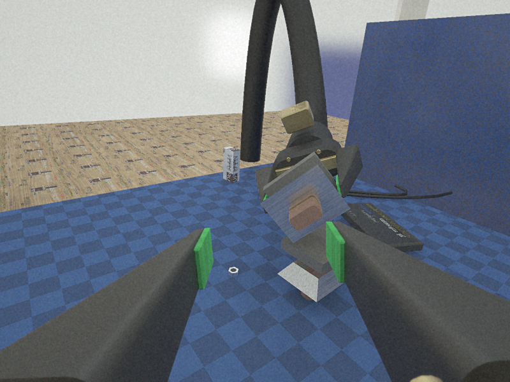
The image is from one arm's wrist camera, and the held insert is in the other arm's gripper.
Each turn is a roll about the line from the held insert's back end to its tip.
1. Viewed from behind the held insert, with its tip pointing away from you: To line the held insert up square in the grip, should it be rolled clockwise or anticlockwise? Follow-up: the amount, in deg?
20 degrees anticlockwise
